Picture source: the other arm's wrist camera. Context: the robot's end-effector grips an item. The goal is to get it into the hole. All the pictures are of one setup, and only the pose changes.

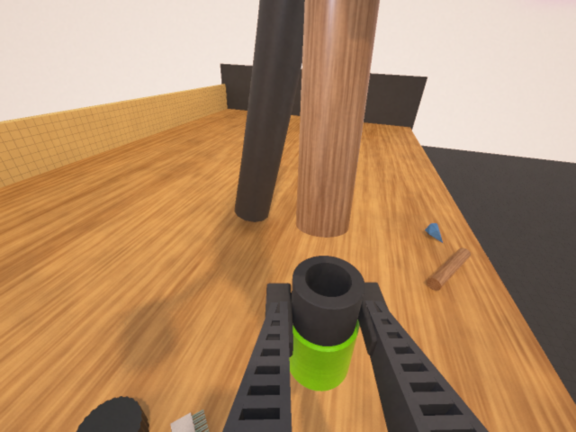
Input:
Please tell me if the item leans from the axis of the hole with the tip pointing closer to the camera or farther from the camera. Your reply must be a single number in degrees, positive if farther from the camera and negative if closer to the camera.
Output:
-8

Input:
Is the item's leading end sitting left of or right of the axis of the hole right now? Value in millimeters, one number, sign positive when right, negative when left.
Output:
-4.3

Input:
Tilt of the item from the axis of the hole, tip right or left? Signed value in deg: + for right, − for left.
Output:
1
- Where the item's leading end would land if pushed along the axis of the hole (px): (316, 283)

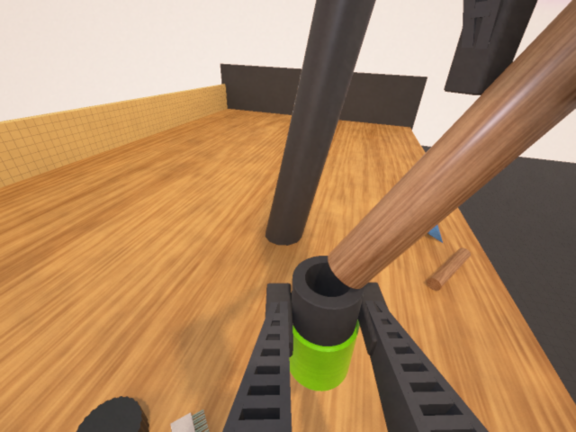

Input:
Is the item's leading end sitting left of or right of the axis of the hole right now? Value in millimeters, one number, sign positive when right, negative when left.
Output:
6.1

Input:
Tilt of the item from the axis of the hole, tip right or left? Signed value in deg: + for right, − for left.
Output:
-30
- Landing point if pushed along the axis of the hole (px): (344, 278)

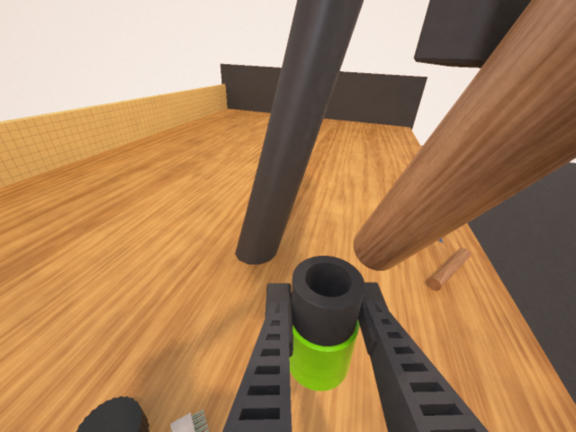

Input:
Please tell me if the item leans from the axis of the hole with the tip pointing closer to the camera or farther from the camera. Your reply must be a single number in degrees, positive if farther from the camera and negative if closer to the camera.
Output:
32

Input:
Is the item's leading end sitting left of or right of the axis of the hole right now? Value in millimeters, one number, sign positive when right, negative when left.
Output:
14.8

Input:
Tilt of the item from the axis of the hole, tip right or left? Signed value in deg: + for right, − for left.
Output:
-11
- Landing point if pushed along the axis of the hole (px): (369, 277)

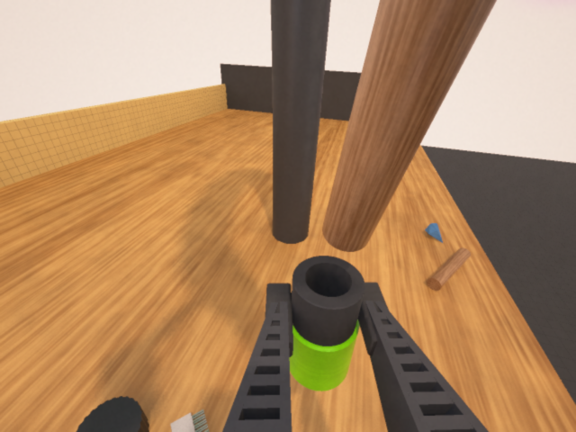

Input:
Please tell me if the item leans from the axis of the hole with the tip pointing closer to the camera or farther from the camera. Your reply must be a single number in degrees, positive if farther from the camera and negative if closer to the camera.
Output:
18

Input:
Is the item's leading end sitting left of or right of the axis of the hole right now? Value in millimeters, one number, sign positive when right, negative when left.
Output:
3.7

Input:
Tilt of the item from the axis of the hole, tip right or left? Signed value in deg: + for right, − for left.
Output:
-7
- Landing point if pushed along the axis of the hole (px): (339, 271)

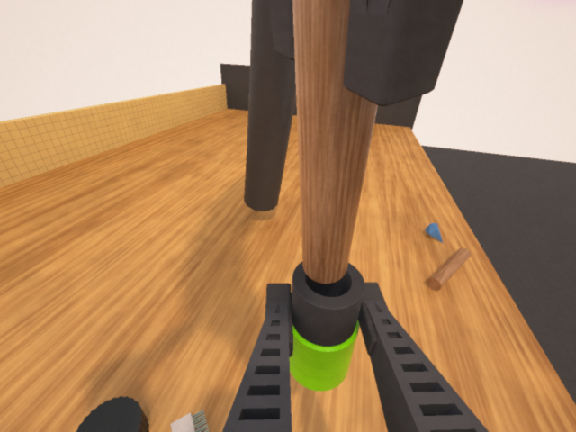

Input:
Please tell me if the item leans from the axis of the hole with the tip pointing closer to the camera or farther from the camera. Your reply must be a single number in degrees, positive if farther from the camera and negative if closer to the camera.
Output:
15

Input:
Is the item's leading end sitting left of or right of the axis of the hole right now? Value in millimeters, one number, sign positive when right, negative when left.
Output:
-2.0

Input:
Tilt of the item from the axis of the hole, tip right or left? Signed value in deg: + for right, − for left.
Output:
1
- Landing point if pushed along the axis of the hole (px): (323, 272)

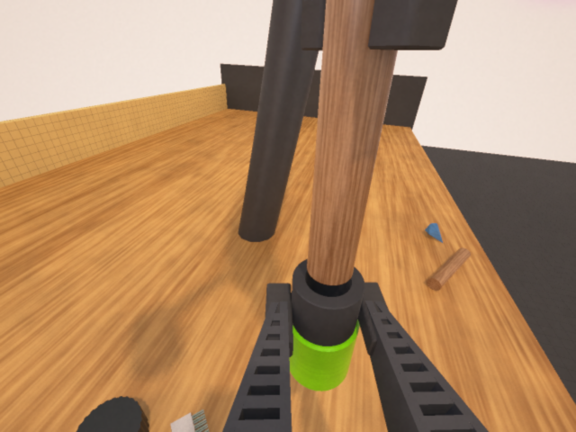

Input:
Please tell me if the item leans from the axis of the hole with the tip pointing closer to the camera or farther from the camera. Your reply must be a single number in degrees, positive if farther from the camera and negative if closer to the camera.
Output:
0

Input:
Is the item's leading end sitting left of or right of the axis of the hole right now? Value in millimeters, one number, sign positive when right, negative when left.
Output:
0.0

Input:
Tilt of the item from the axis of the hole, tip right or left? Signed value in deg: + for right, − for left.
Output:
0
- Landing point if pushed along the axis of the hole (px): (328, 278)

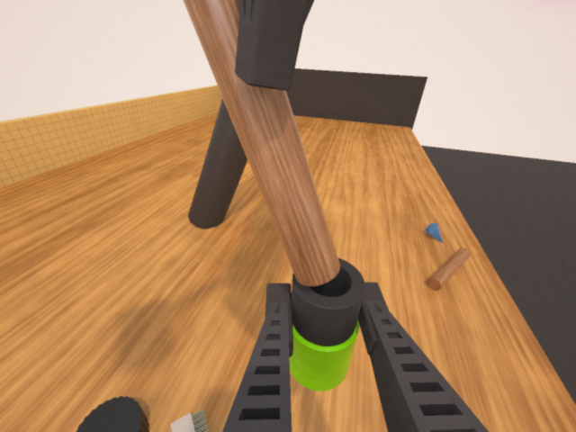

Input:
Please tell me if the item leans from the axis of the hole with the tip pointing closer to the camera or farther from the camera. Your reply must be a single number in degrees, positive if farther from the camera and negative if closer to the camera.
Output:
-4

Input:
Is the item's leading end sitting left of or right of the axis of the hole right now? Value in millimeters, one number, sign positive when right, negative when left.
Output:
-4.3

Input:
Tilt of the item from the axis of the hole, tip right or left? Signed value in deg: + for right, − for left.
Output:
21
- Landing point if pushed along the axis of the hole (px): (316, 280)

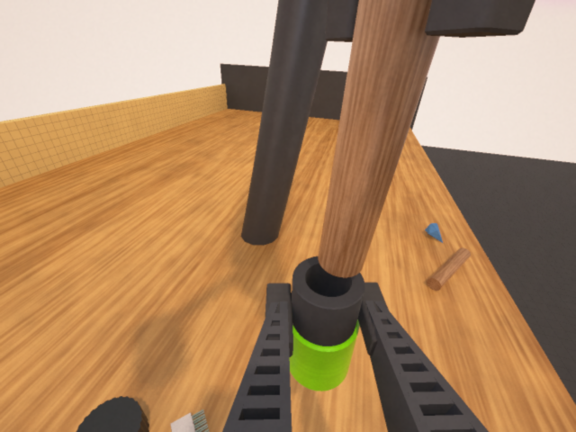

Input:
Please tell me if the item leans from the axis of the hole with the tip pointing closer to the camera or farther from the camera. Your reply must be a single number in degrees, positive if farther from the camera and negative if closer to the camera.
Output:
7

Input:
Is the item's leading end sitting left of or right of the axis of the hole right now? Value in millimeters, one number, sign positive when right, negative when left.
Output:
3.4

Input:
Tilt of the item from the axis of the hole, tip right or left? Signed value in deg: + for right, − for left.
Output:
-3
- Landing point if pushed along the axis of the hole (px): (338, 274)
